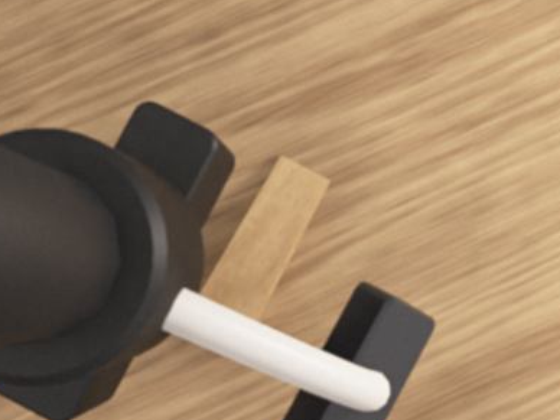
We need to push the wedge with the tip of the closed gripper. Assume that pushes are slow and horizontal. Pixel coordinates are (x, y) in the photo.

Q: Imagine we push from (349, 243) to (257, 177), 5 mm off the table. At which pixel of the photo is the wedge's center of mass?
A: (246, 276)

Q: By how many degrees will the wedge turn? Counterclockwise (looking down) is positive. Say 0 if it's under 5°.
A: 37
